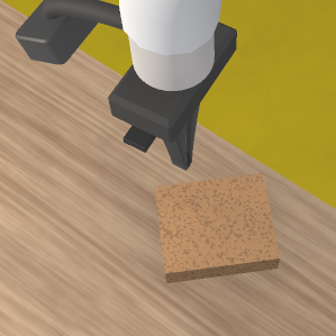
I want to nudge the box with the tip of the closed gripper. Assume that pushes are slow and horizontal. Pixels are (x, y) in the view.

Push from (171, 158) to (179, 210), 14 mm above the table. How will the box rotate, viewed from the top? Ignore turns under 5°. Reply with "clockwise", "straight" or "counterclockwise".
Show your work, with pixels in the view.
In the view, it goes mostly down.
The center of mass is at (215, 227).
The push's line passes left of the center of mass.
Pushing down, left of the center of mass, turns it counterclockwise.
Answer: counterclockwise
